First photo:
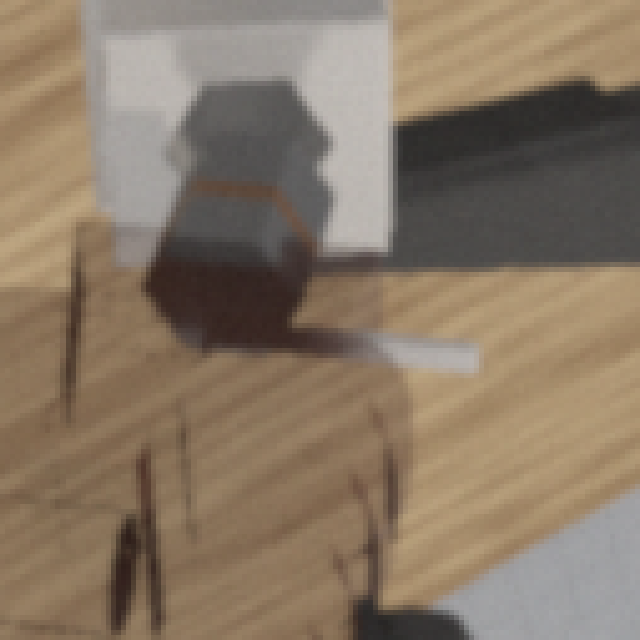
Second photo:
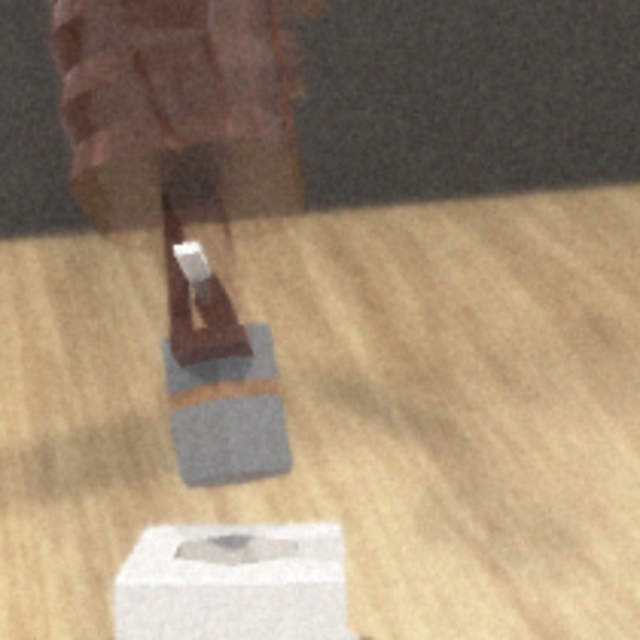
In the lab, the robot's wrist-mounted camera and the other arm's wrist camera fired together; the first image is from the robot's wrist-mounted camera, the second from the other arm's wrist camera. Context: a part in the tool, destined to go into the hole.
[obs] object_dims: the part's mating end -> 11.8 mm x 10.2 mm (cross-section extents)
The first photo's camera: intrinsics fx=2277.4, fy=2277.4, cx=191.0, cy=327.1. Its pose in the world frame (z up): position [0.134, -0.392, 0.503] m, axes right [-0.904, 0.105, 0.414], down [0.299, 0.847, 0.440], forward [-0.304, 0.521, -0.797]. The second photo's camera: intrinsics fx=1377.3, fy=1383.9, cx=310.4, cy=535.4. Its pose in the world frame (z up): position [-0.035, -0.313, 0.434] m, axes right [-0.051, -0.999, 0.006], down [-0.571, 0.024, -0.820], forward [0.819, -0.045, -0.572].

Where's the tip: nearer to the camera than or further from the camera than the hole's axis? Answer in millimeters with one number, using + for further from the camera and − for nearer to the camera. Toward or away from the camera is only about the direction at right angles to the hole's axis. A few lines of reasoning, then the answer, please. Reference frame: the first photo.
The first photo: tip at (259, 185), hole at (248, 148)
The second photo: tip at (238, 479), hole at (237, 549)
Let g be the gap along the axis, d the offset away from the first photo's camera, and s the offset to the right in the first photo
s ≈ 0.4 mm
In the first photo it looks 2.9 mm out along the axis: 0.46 g + 0.89 d = 2.9
In the second photo it looks 6.5 mm out along the axis: 0.97 g - 0.01 d - 0.23 s = 6.5
Solving: g = 6.8 mm, d = -0.3 mm
=> -0.3
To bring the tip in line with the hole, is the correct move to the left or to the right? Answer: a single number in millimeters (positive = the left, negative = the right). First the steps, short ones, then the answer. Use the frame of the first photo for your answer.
Tip at (259, 185), hole at (248, 148)
Gap along the axis ≈ 6.8 mm
Pushed straight in, it lands at (253, 144)
Its miss has a component of 5.6 px to the right
Scale that way ≈ 12.92 px/mm
Offset = 5.6 / 12.92 = 0.4 mm
=> 0.4
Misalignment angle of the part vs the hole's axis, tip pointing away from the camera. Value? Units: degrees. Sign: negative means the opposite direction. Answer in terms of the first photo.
-7
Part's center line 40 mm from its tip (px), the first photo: (127, 564)
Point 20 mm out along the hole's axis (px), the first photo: (267, 277)
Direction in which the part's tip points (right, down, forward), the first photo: [0.23, -0.63, 0.74]
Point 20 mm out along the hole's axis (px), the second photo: (231, 336)
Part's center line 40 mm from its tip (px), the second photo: (175, 63)
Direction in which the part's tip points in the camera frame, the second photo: [0.15, 0.99, -0.06]
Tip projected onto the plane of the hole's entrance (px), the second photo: (240, 550)
